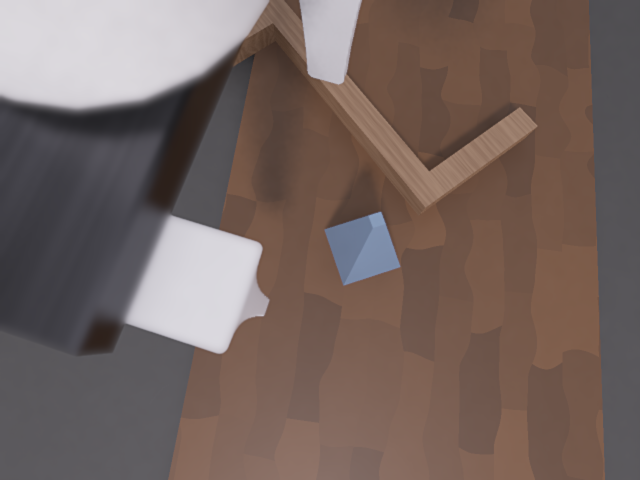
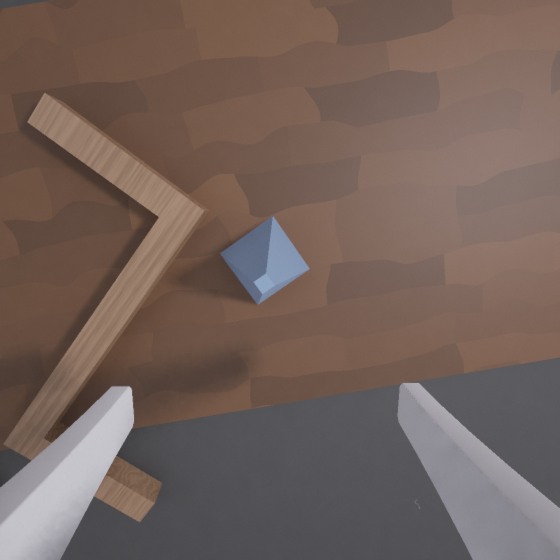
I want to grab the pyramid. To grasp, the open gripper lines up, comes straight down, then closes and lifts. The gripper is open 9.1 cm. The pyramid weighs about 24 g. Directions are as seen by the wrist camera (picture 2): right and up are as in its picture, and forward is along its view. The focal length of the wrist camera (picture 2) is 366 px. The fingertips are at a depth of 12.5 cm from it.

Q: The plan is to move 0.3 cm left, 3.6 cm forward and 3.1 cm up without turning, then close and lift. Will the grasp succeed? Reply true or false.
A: false

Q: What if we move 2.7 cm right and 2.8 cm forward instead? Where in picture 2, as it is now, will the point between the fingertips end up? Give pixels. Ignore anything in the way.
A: (333, 380)

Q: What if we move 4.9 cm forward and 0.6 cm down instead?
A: (270, 381)

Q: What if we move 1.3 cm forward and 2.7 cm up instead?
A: (268, 319)

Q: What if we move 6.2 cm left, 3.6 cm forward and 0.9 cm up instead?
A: (128, 356)

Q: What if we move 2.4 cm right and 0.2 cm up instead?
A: (337, 397)

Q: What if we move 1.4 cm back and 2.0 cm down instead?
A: (265, 482)
